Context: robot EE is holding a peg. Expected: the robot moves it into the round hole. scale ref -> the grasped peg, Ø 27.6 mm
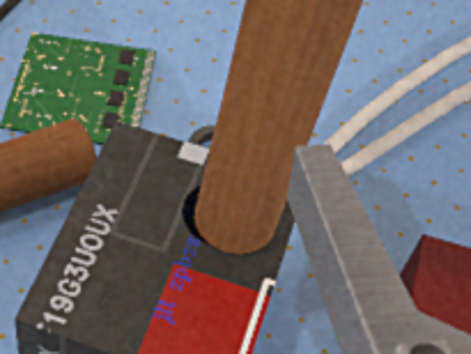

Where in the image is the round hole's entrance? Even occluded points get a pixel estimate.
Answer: (223, 213)
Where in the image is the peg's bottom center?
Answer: (234, 221)
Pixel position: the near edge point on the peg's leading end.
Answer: (227, 250)
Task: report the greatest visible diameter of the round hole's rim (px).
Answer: 84 px
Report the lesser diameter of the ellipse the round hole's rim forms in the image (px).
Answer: 66 px
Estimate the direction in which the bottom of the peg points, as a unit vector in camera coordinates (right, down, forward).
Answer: [-0.03, 0.54, 0.84]
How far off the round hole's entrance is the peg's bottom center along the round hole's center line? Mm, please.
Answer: 1 mm
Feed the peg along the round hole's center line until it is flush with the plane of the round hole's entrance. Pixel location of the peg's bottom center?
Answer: (234, 222)
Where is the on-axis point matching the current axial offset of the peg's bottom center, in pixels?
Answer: (223, 212)
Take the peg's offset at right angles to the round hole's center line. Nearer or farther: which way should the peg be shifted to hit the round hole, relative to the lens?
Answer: Farther
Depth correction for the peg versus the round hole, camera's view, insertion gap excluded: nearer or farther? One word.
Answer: farther
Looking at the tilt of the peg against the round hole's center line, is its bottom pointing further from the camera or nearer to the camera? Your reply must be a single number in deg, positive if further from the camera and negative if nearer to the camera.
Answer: 1
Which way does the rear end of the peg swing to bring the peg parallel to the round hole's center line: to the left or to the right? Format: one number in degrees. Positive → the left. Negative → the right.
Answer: 1
